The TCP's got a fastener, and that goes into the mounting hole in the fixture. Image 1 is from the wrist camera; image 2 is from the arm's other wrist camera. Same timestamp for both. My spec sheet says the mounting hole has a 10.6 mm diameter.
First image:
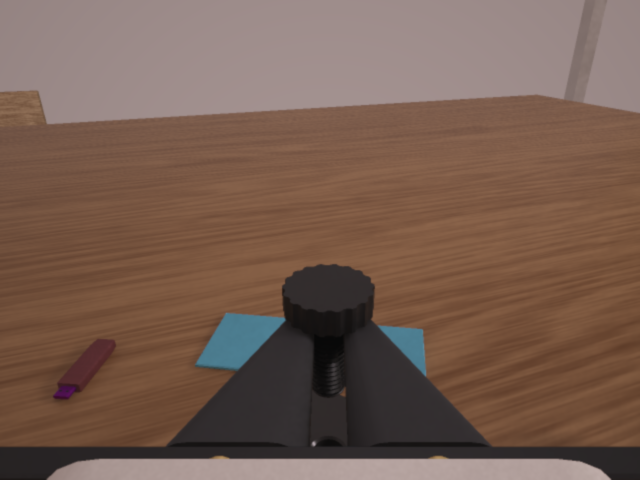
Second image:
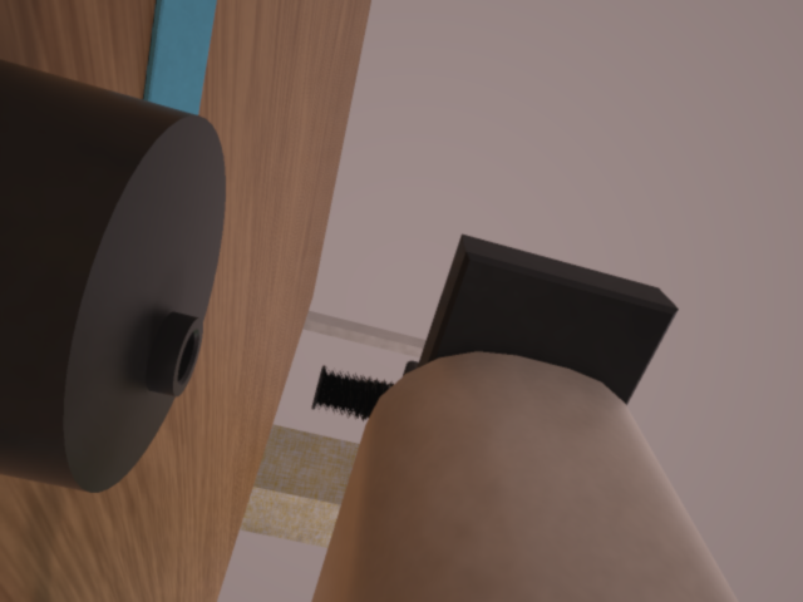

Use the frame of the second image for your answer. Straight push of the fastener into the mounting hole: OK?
Yes. It's lined up and straight, so guide it straight in.
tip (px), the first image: (328, 386)
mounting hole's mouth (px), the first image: (328, 451)
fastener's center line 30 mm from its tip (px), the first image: (328, 299)
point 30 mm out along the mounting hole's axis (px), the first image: (328, 378)
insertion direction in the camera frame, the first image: [0.00, 0.90, 0.43]
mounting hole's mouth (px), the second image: (188, 357)
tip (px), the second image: (316, 387)
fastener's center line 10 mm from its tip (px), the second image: (362, 397)
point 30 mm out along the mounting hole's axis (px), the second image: (331, 390)
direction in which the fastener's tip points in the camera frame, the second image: [-0.96, -0.25, -0.11]
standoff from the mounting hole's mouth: 27 mm
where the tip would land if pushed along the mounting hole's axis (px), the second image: (189, 356)
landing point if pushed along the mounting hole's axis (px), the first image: (328, 451)
